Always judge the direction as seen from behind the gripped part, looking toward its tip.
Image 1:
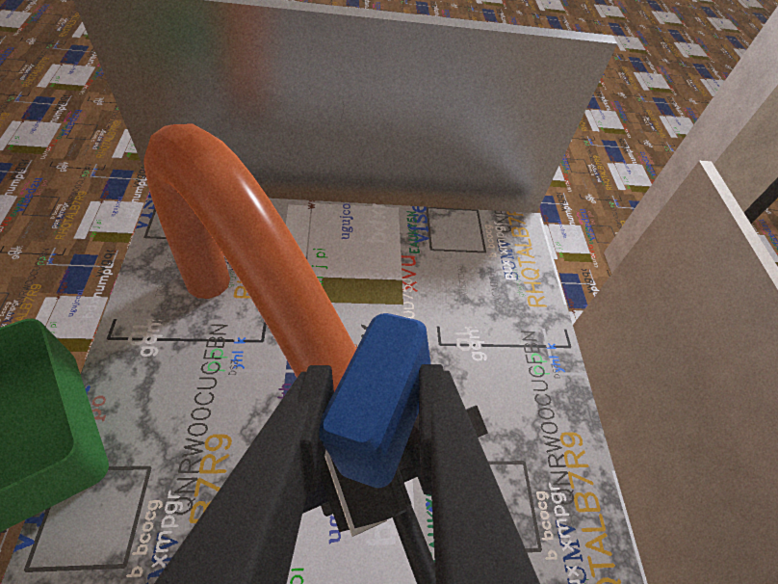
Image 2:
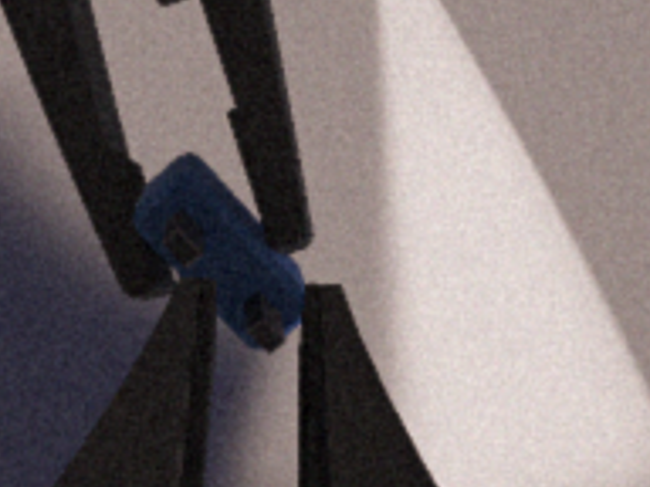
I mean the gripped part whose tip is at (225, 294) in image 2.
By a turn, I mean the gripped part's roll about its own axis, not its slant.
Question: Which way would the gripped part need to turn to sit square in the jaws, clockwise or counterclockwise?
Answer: counterclockwise
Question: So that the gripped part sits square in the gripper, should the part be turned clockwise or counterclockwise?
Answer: counterclockwise
